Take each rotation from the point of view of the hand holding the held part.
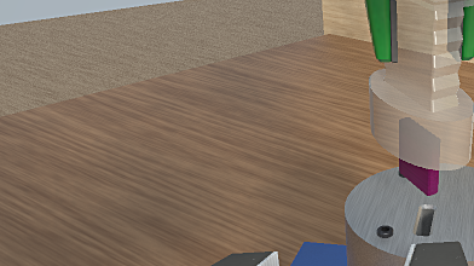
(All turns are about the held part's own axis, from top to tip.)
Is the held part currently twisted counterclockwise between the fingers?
yes

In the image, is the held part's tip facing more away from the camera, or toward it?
away
